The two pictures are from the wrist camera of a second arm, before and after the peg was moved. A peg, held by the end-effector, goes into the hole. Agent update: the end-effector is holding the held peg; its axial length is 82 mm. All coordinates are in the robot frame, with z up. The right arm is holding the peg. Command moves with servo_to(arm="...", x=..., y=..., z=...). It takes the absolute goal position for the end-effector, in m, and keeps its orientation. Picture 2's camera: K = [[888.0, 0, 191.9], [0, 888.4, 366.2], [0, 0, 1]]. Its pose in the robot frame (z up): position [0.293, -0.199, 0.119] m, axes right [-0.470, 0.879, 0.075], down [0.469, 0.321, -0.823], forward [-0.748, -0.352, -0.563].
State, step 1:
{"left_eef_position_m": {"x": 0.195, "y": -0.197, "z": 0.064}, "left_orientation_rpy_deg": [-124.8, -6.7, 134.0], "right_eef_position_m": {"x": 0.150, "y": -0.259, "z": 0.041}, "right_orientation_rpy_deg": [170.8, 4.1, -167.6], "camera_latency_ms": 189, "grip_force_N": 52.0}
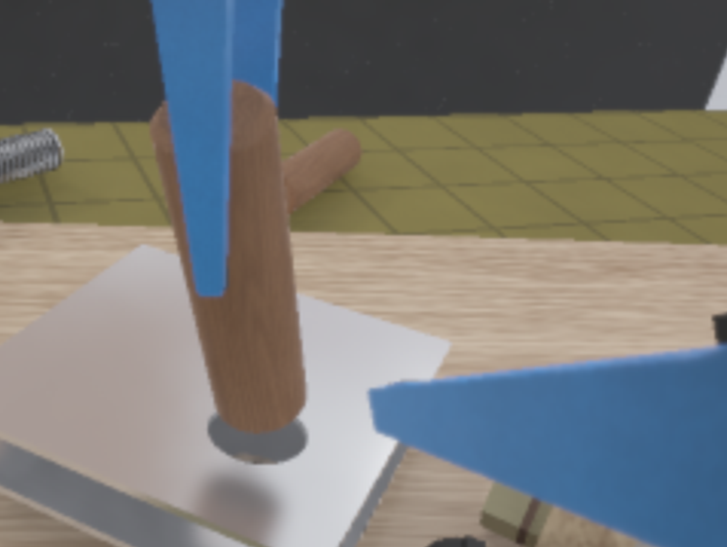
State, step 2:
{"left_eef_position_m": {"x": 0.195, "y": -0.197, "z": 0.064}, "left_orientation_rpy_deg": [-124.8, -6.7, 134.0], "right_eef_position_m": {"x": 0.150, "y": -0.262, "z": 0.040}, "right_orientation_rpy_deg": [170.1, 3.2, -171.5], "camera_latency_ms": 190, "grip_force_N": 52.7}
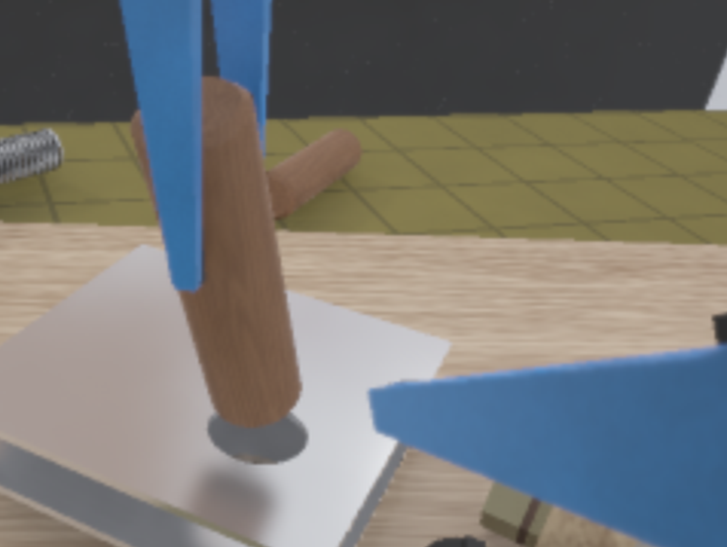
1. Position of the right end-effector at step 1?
{"x": 0.150, "y": -0.259, "z": 0.041}
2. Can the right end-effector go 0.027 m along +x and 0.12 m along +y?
servo_to(arm="right", x=0.177, y=-0.142, z=0.040)
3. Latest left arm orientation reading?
[-124.8, -6.7, 134.0]
